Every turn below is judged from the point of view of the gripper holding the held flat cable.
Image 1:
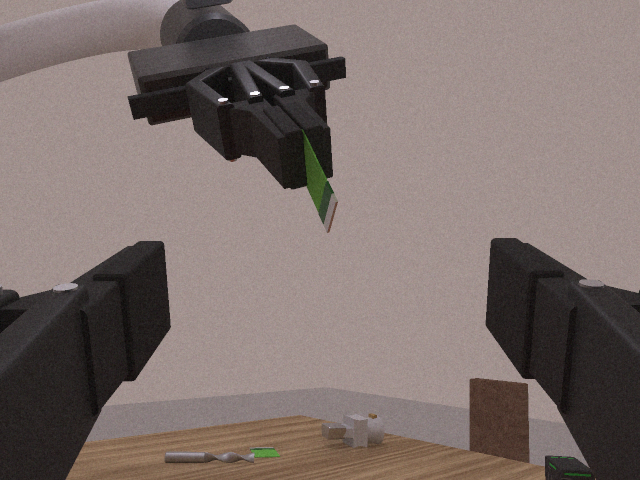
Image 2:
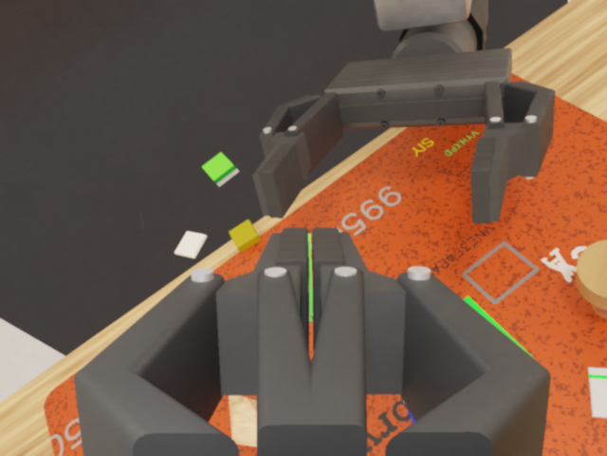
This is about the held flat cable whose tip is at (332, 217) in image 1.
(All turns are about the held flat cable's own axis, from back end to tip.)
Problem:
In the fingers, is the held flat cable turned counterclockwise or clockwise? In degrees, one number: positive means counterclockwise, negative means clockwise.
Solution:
+1
